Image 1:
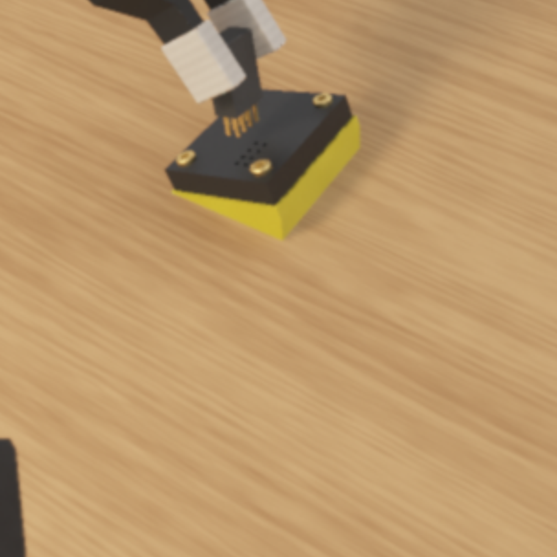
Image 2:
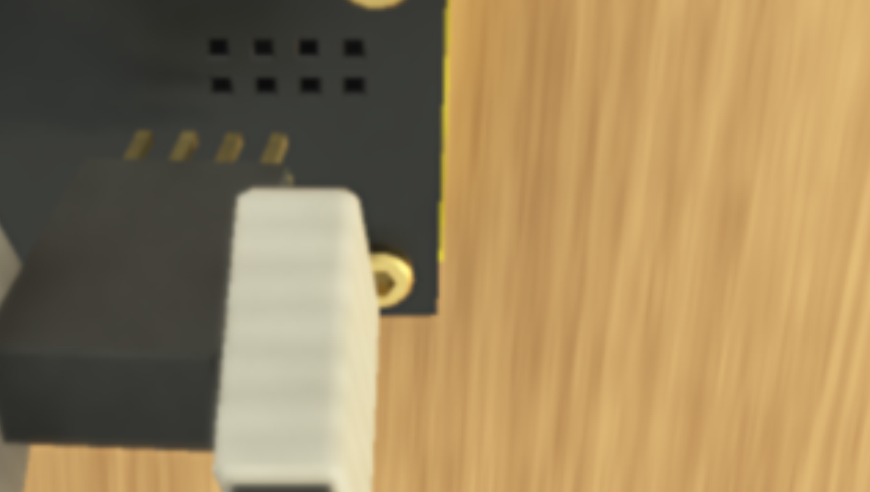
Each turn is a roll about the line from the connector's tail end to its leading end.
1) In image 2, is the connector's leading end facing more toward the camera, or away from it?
away
